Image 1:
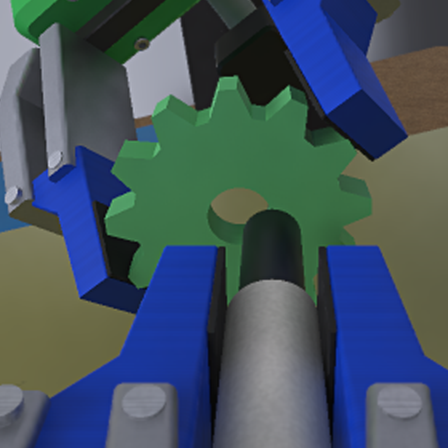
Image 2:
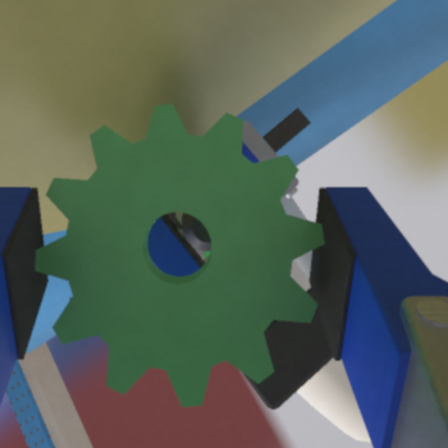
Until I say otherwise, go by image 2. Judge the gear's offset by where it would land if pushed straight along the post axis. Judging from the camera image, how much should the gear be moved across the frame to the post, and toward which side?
6 mm toward the right
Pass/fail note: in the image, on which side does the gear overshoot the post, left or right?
Left
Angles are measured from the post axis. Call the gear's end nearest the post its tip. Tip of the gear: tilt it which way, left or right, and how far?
3° to the left
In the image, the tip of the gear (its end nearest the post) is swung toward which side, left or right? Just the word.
right
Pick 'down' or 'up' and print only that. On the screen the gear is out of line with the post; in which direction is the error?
down
